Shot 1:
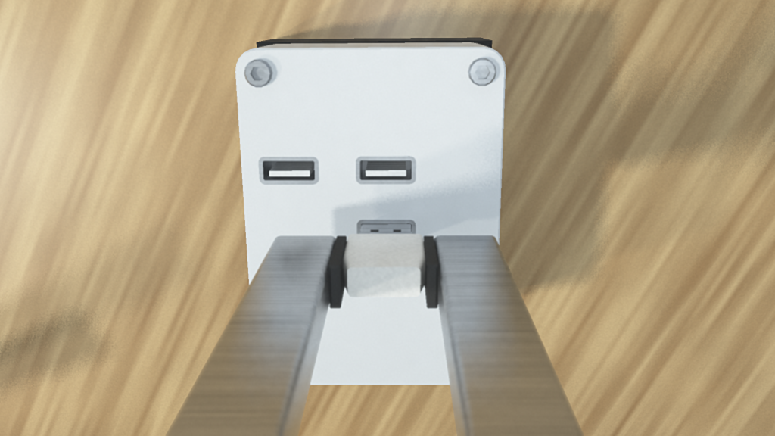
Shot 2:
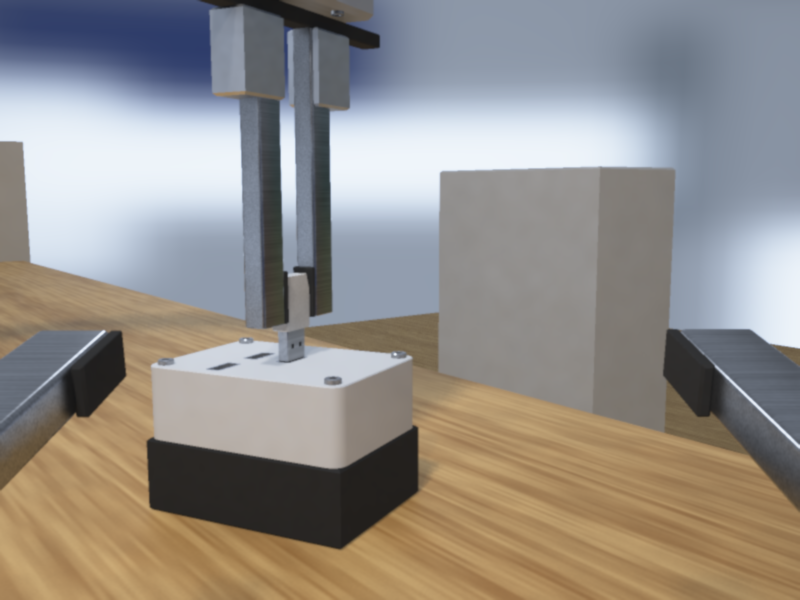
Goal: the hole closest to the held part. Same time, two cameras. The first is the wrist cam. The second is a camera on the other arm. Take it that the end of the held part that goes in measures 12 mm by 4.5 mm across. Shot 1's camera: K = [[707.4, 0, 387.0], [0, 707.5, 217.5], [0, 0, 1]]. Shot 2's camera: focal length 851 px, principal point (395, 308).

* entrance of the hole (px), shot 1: (386, 232)
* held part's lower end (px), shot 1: (386, 232)
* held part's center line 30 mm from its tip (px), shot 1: (384, 276)
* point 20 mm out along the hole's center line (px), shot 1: (384, 260)
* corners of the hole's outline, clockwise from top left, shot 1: (360, 223), (411, 223), (411, 242), (361, 242)
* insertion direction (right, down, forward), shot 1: [0.01, -0.27, 0.96]
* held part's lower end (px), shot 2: (291, 358)
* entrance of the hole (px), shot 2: (292, 359)
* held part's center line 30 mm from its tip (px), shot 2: (290, 282)
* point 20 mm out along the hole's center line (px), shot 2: (291, 308)
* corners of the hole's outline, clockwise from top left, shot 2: (278, 361), (295, 356), (305, 357), (288, 362)
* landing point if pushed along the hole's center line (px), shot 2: (291, 359)
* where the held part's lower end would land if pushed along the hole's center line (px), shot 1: (386, 232)

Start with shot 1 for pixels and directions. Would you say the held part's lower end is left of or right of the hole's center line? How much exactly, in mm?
0.0 mm

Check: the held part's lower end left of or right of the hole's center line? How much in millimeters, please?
0.0 mm

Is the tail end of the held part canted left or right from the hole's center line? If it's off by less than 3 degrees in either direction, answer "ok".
ok

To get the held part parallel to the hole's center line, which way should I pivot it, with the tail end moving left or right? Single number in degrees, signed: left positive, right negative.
0

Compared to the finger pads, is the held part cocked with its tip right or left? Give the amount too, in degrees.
0 degrees
